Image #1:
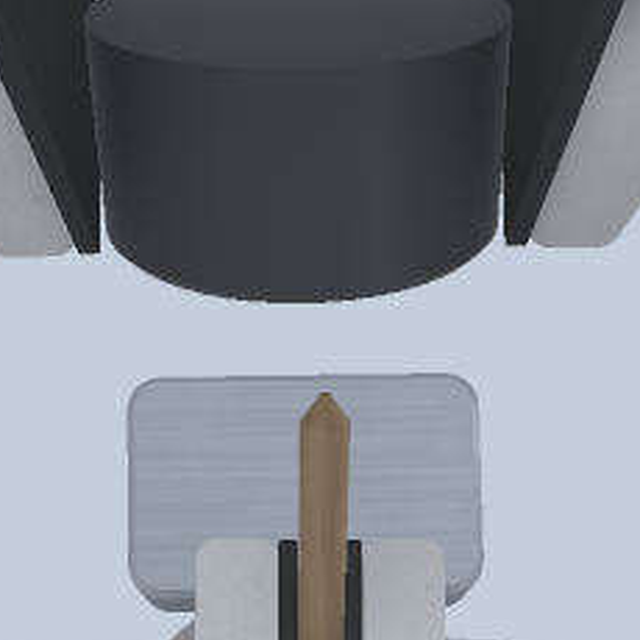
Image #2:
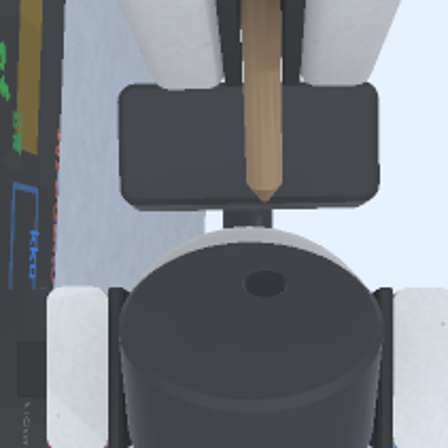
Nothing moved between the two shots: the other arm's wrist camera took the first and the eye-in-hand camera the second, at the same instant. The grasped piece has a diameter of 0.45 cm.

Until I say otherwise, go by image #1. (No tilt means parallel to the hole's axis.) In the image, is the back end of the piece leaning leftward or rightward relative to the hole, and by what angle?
Leftward, 2°

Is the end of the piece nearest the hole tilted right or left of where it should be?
right

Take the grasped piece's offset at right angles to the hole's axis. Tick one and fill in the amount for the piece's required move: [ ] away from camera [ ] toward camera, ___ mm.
Away from camera, 3 mm

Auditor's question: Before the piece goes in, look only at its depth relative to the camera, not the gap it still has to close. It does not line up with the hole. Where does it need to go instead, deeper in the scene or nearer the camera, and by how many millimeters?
Deeper in the scene, 3 mm
